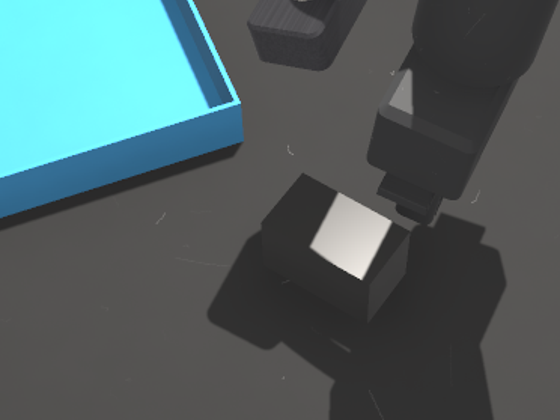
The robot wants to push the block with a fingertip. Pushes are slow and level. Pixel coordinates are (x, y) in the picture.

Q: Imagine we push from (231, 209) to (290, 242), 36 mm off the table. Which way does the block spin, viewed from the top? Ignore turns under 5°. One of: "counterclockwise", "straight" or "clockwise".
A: counterclockwise
